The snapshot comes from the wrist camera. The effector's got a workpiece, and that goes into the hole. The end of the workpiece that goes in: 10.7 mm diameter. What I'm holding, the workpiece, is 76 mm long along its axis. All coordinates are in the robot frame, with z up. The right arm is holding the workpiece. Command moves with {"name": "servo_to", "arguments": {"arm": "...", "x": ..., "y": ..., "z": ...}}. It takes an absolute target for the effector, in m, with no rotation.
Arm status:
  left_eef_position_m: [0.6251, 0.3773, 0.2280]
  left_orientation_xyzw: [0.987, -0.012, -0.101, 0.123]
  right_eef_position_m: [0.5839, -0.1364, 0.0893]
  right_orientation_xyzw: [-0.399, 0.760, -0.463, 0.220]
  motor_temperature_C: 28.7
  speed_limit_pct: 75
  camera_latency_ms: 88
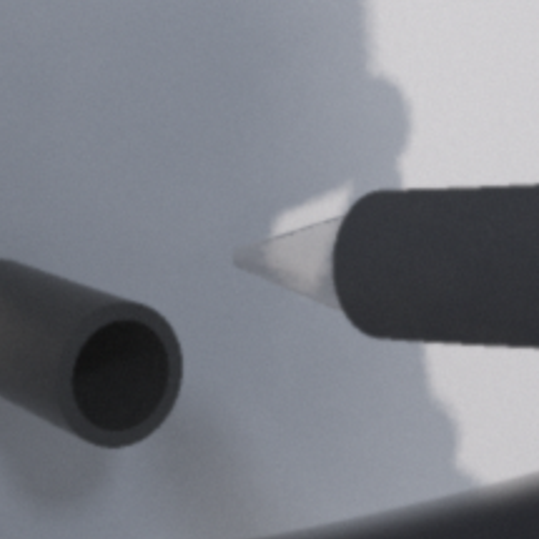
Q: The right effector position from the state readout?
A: [0.5839, -0.1364, 0.0893]
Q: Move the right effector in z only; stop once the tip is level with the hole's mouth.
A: {"name": "servo_to", "arguments": {"arm": "right", "x": 0.5839, "y": -0.1364, "z": 0.0827}}
